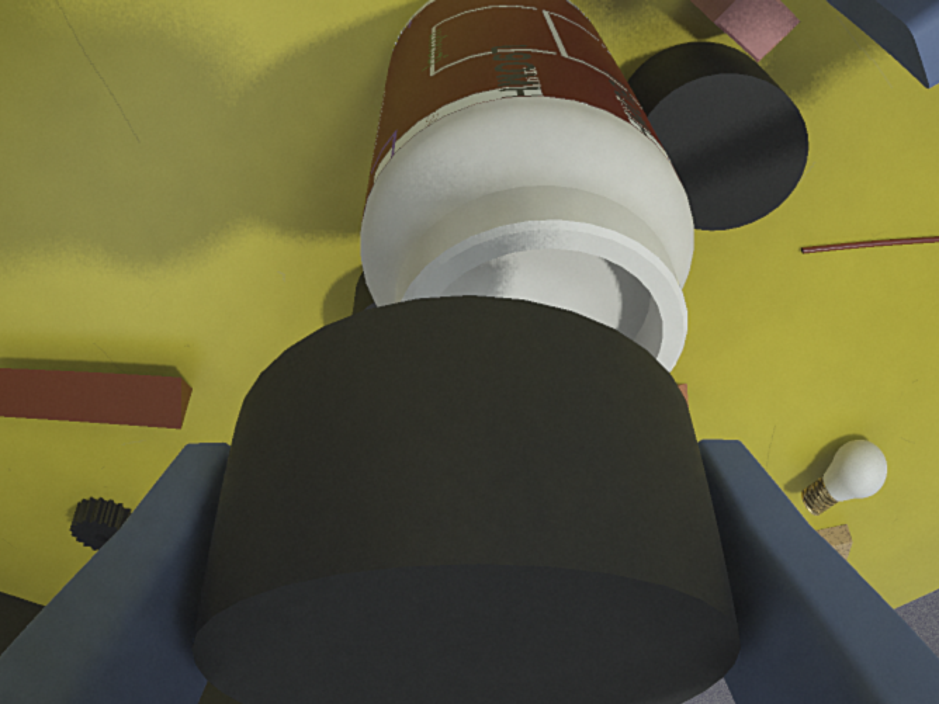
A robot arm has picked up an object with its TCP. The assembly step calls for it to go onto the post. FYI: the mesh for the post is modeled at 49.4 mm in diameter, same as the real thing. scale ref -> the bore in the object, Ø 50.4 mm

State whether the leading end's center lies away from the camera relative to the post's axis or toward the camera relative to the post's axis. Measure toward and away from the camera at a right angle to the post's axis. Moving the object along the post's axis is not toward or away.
Toward
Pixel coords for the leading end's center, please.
(464, 469)
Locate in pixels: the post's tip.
(542, 347)
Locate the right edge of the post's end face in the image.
(681, 339)
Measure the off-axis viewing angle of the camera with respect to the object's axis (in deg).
55°
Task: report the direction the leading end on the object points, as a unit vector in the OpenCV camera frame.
[0.00, -0.85, 0.53]
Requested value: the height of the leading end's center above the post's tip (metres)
0.0351 m
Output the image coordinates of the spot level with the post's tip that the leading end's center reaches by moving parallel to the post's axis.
(459, 278)
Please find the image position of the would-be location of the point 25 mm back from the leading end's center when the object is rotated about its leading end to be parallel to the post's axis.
(468, 678)
